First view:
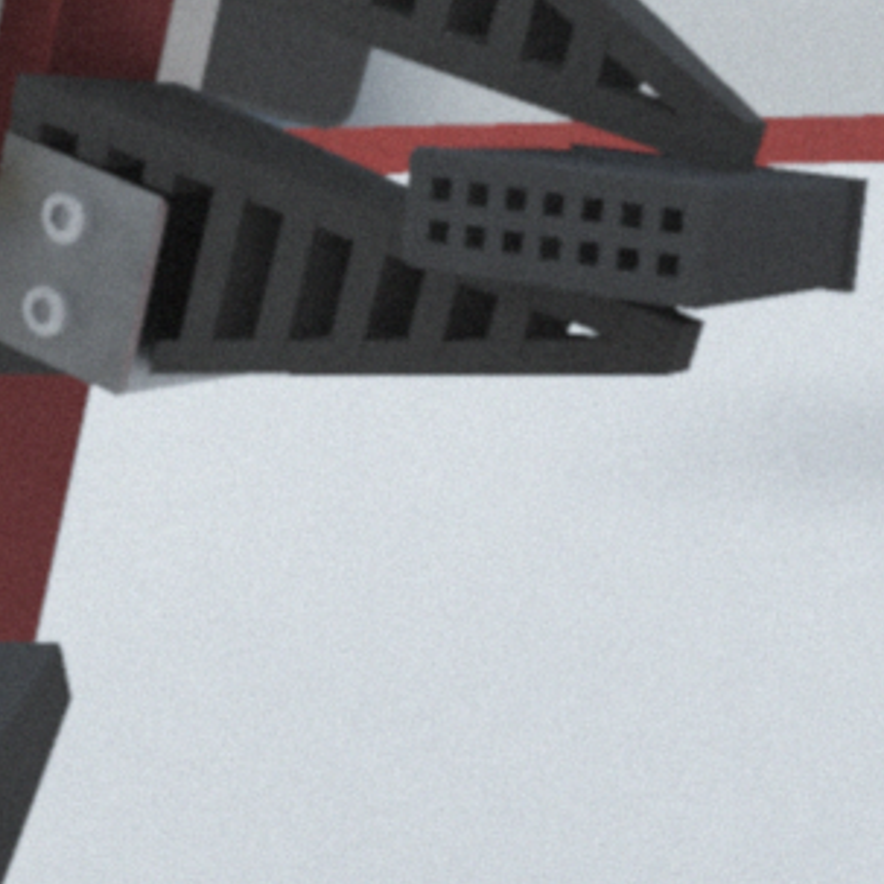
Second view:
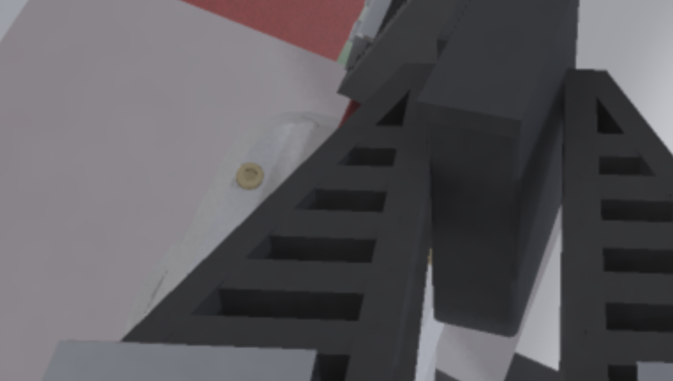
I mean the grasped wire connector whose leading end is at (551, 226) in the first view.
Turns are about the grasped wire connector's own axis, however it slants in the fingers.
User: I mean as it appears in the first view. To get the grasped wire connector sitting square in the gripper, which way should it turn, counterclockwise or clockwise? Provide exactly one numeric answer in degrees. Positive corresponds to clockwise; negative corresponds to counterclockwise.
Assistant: +13
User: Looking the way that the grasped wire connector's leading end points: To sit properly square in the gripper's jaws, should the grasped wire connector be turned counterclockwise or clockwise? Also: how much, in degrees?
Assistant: 13 degrees counterclockwise
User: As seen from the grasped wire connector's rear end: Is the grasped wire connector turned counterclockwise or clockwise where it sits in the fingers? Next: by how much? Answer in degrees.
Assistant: 13 degrees clockwise
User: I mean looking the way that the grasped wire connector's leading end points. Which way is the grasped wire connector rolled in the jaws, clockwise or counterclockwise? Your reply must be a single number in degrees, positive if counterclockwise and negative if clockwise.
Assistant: -13
